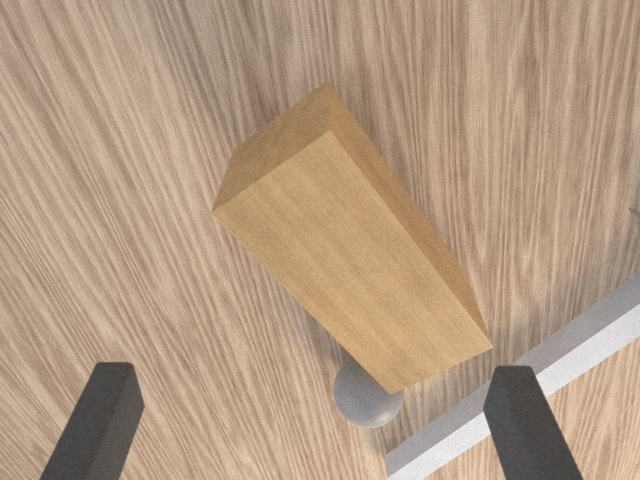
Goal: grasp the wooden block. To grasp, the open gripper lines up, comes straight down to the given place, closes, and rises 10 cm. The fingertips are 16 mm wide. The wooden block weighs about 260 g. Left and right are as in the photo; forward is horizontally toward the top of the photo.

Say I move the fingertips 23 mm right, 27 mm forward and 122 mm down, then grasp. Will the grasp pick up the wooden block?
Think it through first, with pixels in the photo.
Open fingertips: [271, 106] and [472, 109]
Their height above the table: 24 mm
Way in: clear.
The fingers overlap it by 37 mm from their tips.
They meet a corner or a slope.
That's too steep for friction to hold.
Answer: No.
